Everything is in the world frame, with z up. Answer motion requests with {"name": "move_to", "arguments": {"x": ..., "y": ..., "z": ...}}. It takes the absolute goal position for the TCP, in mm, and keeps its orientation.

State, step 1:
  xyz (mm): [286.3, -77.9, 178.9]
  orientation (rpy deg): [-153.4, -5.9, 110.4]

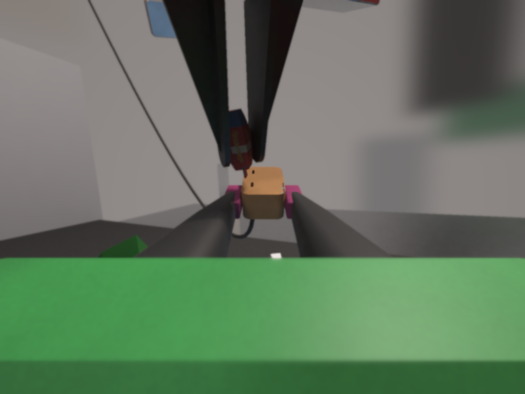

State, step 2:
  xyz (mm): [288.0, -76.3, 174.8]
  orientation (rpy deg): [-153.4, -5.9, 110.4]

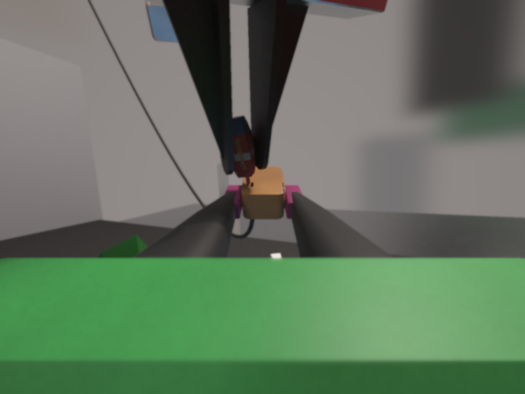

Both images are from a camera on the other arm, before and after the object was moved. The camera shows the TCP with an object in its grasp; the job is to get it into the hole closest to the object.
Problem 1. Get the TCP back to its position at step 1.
{"name": "move_to", "arguments": {"x": 286.3, "y": -77.9, "z": 178.9}}
